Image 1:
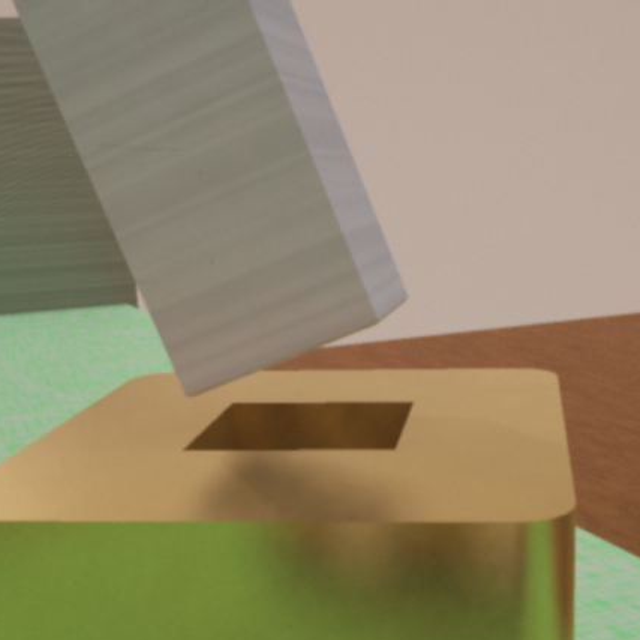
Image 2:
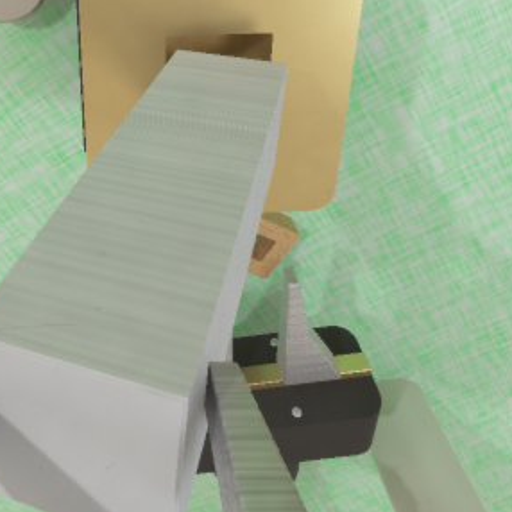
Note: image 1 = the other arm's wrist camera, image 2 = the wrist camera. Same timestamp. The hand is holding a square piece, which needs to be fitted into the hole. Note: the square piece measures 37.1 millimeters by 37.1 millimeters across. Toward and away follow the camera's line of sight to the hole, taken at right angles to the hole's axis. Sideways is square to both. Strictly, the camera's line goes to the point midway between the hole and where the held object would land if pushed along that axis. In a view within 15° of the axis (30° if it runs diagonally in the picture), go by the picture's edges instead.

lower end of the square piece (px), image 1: (305, 346)
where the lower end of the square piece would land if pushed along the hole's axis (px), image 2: (219, 87)
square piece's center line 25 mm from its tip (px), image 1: (252, 220)

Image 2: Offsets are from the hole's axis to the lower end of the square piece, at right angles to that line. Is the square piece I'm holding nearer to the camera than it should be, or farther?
It's farther than it should be.

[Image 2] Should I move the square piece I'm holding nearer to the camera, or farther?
I should move it nearer.

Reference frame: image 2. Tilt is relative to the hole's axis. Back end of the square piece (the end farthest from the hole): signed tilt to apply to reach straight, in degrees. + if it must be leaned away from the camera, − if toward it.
10°

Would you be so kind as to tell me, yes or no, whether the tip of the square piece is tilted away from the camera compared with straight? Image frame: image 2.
Yes
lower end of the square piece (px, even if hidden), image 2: (226, 105)
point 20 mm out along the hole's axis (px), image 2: (227, 108)

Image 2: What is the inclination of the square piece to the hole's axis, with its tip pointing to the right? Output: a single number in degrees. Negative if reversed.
+18

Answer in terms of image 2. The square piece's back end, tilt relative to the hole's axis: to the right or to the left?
left
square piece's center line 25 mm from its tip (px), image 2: (212, 136)
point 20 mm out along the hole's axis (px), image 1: (301, 320)
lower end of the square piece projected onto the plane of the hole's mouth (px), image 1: (309, 426)
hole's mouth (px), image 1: (306, 424)
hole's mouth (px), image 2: (217, 83)
